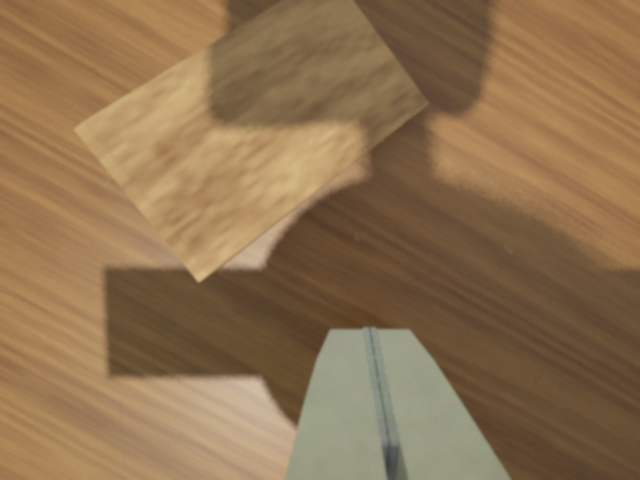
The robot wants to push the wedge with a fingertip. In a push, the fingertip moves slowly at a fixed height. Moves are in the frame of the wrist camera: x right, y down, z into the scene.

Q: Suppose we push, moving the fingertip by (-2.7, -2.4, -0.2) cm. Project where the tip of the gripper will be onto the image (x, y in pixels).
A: (236, 224)

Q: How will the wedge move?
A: It slides, and turns clockwise by about 15° (seen from above).

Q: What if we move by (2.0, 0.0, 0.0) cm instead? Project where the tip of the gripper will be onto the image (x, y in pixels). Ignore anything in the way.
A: (463, 342)
